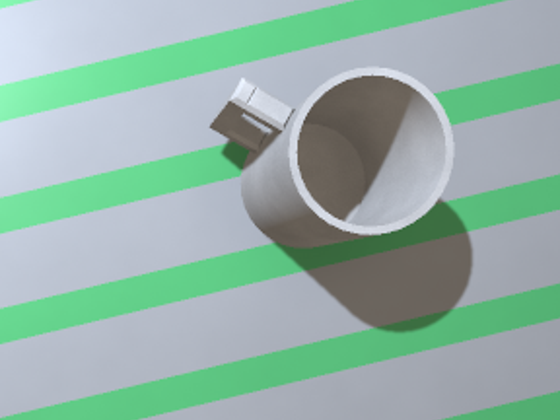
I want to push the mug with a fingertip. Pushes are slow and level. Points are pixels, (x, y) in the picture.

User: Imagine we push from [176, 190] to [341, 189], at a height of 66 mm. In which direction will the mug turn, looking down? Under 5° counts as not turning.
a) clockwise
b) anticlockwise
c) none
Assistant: b
